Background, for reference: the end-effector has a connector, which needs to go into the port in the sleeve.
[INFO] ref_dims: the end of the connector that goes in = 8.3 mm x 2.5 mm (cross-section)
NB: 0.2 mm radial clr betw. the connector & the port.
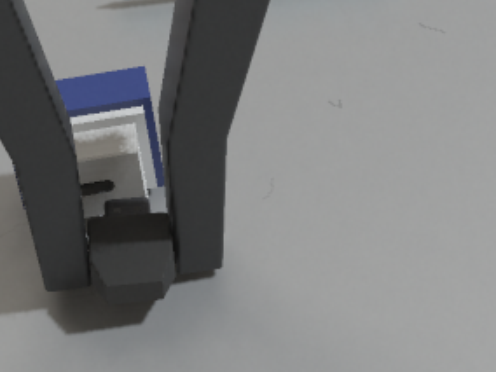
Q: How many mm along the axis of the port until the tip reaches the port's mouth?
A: 2.2 mm

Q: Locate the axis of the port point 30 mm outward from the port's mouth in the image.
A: (106, 300)

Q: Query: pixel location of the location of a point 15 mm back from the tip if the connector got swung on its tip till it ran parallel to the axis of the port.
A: (135, 256)

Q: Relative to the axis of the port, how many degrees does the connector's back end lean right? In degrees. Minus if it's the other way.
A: -3

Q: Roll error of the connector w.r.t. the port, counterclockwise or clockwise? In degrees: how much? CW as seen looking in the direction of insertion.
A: 4° clockwise

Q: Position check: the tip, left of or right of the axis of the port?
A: right

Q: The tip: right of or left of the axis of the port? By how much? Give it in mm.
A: 6.0 mm right

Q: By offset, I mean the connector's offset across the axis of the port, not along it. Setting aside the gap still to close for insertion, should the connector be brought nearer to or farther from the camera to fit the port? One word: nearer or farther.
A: nearer

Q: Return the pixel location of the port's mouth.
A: (91, 188)

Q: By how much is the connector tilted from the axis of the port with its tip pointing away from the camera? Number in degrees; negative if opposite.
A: 0

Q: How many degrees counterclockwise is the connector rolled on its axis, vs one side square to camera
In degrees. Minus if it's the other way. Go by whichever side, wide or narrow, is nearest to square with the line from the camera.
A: 1

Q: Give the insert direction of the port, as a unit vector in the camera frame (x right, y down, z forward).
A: [-0.20, -0.68, 0.71]

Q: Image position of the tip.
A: (126, 202)
